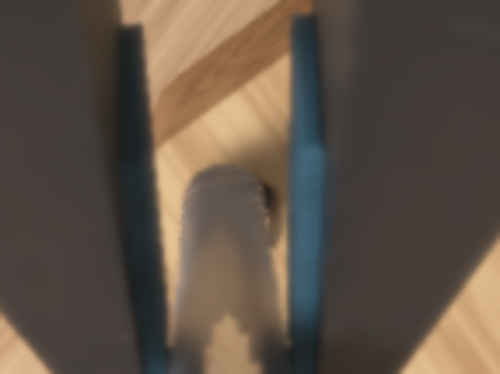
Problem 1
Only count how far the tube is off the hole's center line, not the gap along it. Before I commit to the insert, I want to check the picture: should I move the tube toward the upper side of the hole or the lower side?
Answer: Move it toward the lower side in the picture.

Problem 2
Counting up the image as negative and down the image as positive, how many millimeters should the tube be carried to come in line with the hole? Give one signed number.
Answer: +3 mm

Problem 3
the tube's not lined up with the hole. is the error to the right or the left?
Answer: to the left

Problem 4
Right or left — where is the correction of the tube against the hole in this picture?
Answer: Right
